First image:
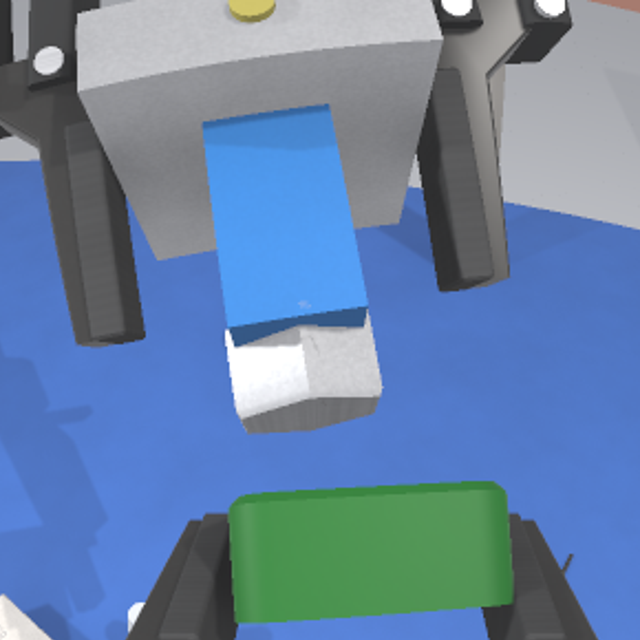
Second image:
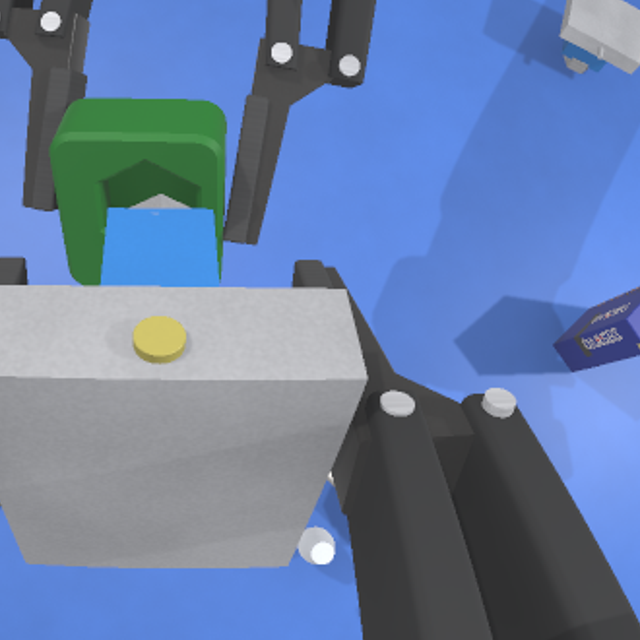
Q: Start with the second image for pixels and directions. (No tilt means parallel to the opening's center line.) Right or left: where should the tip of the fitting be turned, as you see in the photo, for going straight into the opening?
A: right

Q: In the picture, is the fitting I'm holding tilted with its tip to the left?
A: Yes

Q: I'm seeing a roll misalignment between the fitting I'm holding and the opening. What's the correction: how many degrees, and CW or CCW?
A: 3° CCW

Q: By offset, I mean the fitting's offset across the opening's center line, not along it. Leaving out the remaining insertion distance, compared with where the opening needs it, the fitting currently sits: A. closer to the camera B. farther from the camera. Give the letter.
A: A

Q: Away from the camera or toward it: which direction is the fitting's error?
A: Toward the camera.

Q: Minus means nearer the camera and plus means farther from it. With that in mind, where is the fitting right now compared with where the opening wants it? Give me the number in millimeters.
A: -3 mm

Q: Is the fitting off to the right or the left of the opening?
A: It's off to the right.

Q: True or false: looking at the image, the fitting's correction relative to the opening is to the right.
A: False

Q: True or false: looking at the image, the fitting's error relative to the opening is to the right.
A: True
